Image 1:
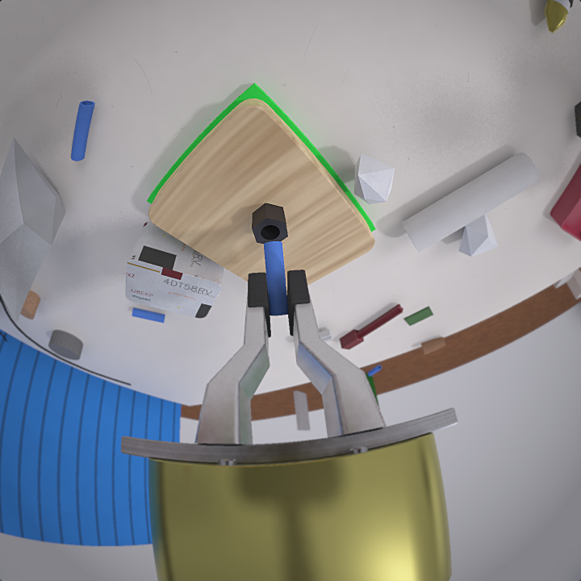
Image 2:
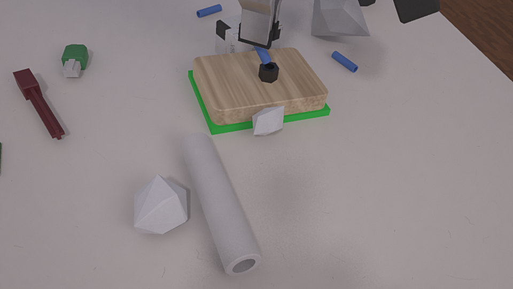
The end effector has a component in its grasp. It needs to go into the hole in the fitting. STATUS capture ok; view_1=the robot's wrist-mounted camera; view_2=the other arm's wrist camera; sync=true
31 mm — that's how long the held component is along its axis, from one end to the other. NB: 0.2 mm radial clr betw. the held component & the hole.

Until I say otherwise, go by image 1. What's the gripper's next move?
Swing the component's tail end 34.2° nearer to the camera, pivoting on its leading end. Move the component 0.8 mm to the left and 2.5 mm nearer to the camera. Then slide it straight in.
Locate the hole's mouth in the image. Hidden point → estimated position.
[270, 232]
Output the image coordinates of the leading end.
[272, 243]
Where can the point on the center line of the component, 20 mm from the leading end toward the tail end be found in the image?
[277, 289]
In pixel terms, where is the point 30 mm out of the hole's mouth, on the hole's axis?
[273, 286]
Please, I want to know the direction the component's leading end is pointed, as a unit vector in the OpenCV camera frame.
[-0.09, -0.99, 0.04]
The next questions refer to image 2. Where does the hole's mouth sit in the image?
[269, 66]
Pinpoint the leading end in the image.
[267, 61]
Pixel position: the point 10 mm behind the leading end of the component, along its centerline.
[261, 51]
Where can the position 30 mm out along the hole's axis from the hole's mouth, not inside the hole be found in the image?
[274, 34]
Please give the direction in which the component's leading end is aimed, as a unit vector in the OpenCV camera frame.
[0.44, 0.74, 0.51]
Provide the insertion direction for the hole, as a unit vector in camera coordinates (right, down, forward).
[-0.11, 0.70, 0.70]
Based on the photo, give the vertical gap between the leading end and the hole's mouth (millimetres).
4.5
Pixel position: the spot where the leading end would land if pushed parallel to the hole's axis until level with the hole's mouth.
[266, 66]
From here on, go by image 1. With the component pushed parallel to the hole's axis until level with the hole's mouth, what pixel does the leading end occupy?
[272, 236]
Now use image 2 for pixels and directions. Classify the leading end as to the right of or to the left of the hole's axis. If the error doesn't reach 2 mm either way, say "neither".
left
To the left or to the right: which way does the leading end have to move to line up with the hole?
right
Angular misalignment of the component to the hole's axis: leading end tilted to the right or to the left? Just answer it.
right
